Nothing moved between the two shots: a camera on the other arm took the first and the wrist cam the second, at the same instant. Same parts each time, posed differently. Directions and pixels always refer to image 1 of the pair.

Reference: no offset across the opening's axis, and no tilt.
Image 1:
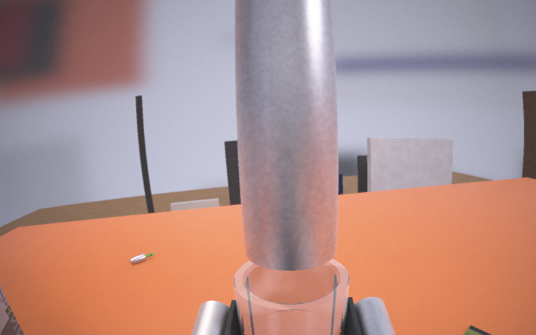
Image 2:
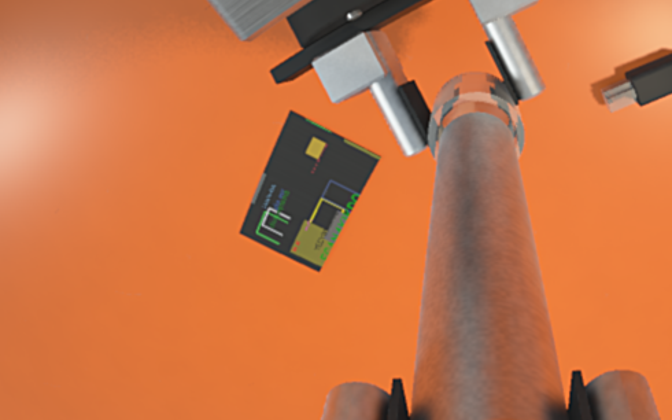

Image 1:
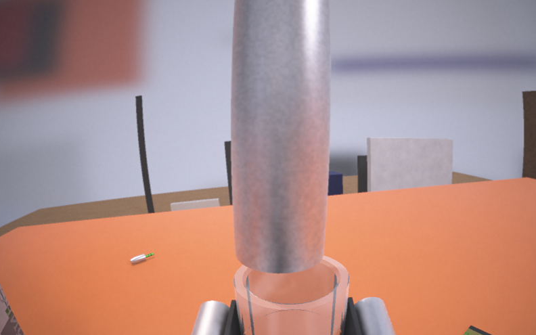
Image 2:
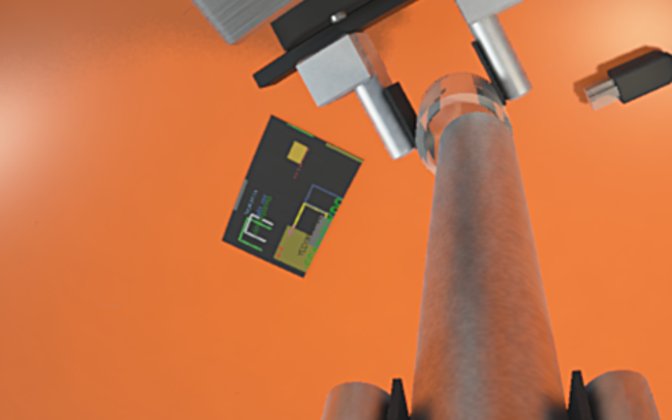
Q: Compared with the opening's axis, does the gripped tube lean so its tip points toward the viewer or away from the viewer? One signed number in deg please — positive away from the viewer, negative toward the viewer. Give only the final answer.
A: 1

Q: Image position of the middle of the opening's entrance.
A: (291, 275)
